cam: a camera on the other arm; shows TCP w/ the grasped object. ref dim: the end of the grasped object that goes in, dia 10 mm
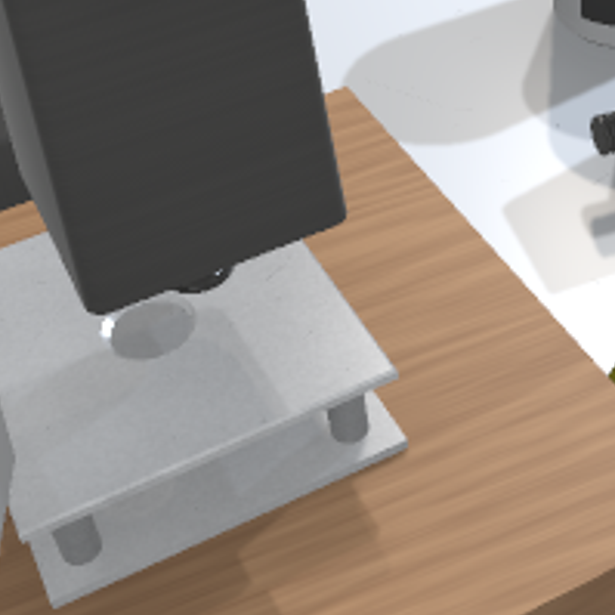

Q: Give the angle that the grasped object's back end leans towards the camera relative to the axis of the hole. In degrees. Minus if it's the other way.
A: +2.2

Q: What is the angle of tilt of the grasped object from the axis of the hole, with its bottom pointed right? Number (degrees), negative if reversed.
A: -1.0

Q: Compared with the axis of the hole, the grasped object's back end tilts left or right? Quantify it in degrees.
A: 1.0° right

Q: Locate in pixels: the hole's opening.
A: [148, 325]

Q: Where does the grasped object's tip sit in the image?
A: [196, 268]

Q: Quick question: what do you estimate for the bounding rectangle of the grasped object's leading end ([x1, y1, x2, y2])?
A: [158, 242, 234, 295]

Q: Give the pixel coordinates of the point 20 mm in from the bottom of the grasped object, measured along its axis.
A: [166, 143]

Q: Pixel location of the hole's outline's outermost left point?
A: [108, 336]

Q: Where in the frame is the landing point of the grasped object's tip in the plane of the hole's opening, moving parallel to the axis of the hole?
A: [207, 308]

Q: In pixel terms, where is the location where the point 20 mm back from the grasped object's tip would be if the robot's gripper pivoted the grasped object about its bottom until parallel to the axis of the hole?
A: [162, 140]
